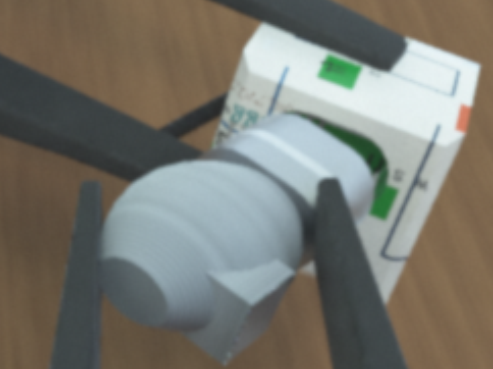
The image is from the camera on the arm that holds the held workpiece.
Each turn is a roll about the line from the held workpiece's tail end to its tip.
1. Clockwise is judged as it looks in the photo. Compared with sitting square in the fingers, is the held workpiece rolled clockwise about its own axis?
Yes
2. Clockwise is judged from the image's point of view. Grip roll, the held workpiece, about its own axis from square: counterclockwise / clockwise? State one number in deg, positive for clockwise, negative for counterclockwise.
21
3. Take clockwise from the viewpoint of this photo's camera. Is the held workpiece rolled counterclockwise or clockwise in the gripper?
Clockwise
